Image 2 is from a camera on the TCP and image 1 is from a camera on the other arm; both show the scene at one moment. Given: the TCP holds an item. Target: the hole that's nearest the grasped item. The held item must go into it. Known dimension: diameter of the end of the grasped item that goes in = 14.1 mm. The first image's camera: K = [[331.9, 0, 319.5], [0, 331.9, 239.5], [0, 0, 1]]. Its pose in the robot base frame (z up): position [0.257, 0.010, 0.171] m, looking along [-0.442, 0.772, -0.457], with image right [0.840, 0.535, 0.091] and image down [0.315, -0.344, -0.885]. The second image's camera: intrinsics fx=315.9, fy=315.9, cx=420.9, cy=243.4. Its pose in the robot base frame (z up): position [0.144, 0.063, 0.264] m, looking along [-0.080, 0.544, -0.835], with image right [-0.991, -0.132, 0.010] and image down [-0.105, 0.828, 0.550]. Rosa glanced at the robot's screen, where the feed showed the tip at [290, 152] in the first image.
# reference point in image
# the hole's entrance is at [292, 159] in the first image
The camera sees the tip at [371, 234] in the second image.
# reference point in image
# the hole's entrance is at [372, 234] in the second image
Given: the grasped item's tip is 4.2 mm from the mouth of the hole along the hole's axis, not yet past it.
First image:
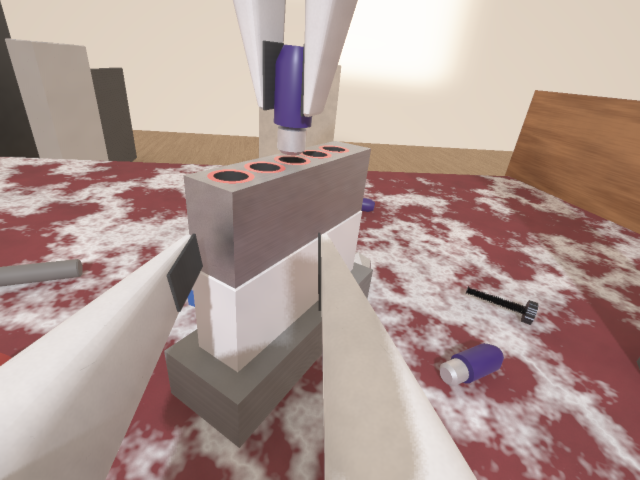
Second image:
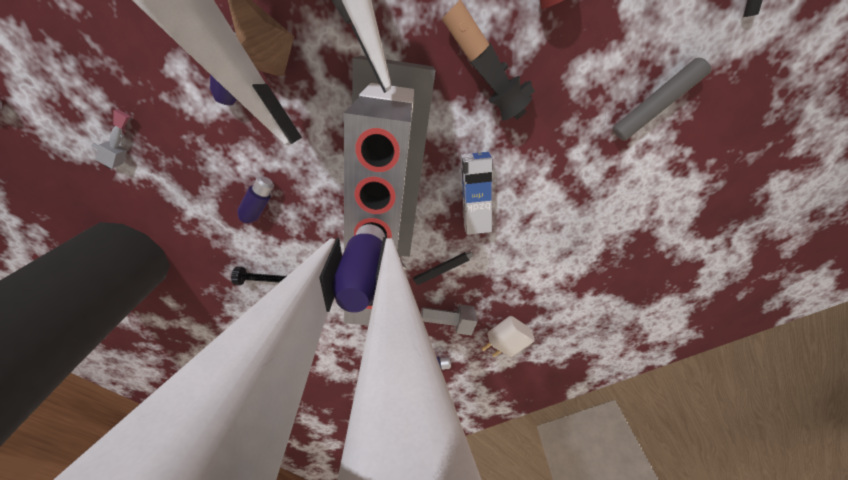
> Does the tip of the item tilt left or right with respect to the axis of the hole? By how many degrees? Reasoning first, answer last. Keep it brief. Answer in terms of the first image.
Tip at [290, 152]
30 mm back along its center line: [294, 88]
If it were straight, that would be at [294, 88]
The difference has a component of 0.8 px right
At about 2.16 px/mm, that's 0.8 / 2.16 = 0.4 mm
Its rear end leans asin(0.4 / 30) = 1° that way, so its tip points left
Answer: left, 1 deg

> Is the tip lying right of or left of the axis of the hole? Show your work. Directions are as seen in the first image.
Tip at [290, 152], hole at [292, 159]
Gap along the axis ≈ 4.2 mm
Pushed straight in, it lands at [290, 160]
Its miss has a component of 1.9 px left
Scale that way ≈ 1.94 px/mm
Offset = 1.9 / 1.94 = 1.0 mm
Answer: left

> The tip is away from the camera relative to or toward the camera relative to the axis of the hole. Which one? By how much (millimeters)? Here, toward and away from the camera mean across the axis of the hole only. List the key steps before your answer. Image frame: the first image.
The first image: tip at [290, 152], hole at [292, 159]
The second image: tip at [371, 234], hole at [372, 234]
Let g be the gap along the axis, d the offset away from the first image's camera, and s the offset to the right in the first image
s ≈ -1.0 mm
In the first image it looks 3.5 mm out along the axis: 0.97 g + 0.24 d = 3.5
In the second image it looks -0.8 mm across the axis (right is positive): 0.69 d - 0.72 s = -0.8
Solving: g = 4.2 mm, d = -2.2 mm
Answer: toward, 2.2 mm
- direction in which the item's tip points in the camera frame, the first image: [-0.10, 0.87, 0.48]
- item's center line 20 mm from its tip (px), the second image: [364, 258]
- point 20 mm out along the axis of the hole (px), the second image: [367, 257]
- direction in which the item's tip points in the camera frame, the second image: [0.01, -0.54, 0.84]
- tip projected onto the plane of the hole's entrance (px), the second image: [372, 230]
